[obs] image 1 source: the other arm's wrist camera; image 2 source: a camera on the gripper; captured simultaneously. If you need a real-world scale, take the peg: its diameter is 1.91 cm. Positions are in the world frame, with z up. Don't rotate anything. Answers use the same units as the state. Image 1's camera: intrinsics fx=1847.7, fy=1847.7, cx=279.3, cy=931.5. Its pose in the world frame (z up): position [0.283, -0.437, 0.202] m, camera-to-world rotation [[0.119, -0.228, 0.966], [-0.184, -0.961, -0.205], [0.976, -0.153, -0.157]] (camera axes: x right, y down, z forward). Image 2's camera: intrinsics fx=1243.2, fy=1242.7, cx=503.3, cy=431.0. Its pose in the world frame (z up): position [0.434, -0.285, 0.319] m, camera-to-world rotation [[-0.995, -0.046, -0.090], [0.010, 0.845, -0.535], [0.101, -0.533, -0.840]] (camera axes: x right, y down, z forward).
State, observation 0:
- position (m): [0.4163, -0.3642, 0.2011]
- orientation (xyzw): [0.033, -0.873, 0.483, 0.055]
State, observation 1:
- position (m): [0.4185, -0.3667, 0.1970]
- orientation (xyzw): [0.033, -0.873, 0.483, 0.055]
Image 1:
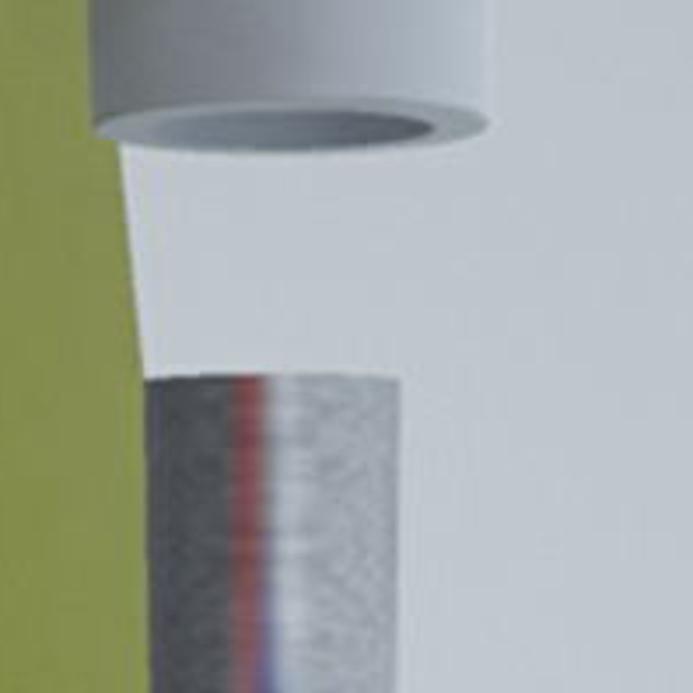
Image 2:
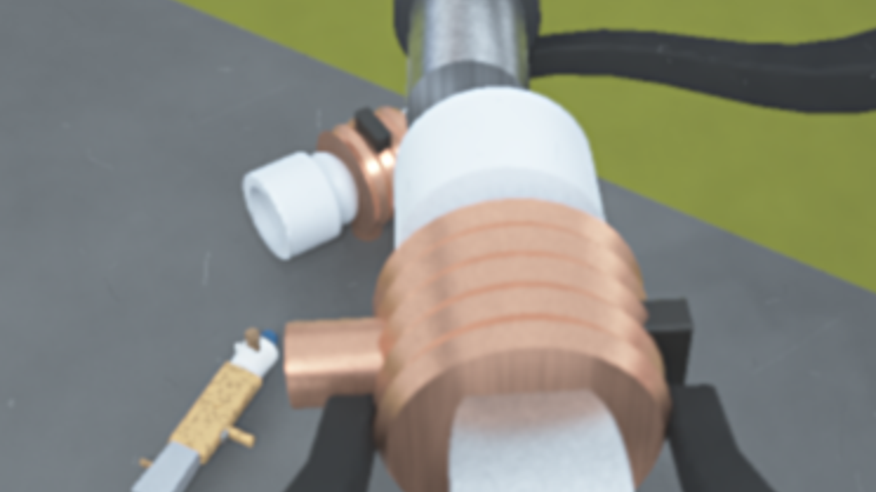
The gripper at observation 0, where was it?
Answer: [0.4163, -0.3642, 0.2011]

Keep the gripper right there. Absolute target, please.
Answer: [0.4185, -0.3667, 0.1970]
